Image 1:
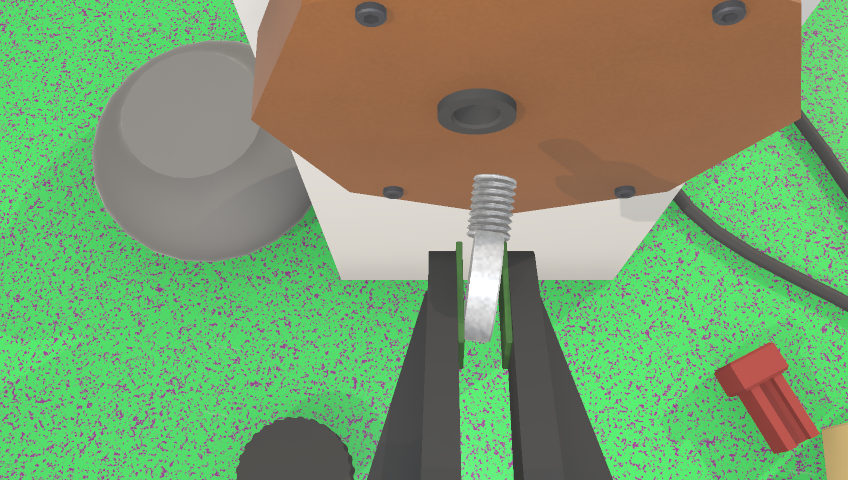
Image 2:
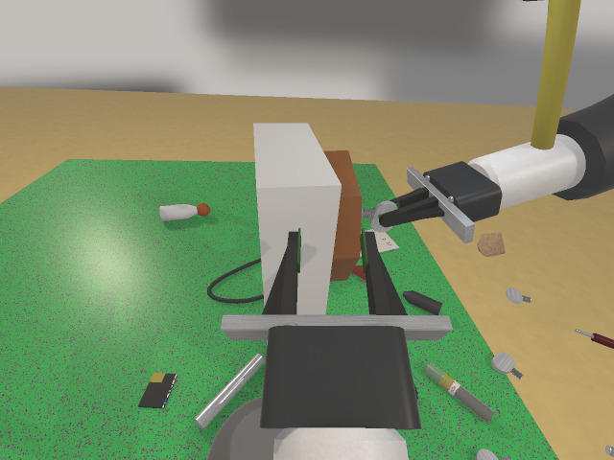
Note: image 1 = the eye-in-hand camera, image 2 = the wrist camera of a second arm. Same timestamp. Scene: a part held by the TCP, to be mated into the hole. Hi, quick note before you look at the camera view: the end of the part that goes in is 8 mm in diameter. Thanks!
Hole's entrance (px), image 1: (476, 117)
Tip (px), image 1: (495, 178)
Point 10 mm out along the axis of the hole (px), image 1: (477, 167)
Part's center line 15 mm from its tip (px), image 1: (484, 261)
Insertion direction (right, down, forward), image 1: [0.00, -0.95, 0.32]
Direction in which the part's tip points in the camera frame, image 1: [0.13, -0.98, 0.14]
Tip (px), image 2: (360, 212)
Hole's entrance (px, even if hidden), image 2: (346, 215)
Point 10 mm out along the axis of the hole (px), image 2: (359, 214)
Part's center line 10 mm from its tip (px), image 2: (372, 214)
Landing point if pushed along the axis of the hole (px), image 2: (345, 213)
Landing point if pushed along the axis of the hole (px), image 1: (493, 117)
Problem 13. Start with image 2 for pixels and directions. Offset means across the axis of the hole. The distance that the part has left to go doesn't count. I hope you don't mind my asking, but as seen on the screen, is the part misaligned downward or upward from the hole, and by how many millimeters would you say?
Upward, 2 mm
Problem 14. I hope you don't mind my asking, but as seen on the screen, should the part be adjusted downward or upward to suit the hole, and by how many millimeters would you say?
Downward, 2 mm
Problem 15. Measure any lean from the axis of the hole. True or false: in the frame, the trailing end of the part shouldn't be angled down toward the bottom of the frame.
True
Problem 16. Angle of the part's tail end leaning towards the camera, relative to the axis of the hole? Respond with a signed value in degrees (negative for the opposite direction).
0
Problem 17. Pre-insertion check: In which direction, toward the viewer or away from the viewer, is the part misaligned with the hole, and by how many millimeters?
Away from the viewer, 3 mm
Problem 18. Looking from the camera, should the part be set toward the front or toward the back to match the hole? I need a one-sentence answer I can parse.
It should be set toward the front.
